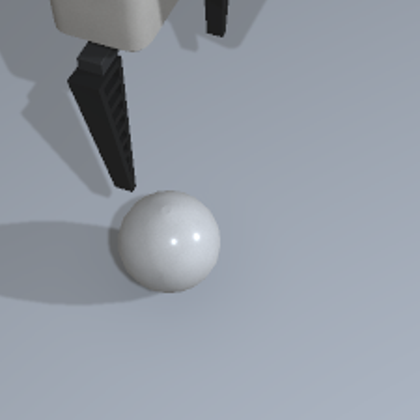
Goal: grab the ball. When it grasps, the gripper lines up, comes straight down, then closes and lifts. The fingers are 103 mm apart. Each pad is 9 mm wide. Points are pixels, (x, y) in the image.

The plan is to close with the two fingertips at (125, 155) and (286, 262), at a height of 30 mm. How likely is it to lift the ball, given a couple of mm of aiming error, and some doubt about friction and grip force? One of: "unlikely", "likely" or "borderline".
unlikely
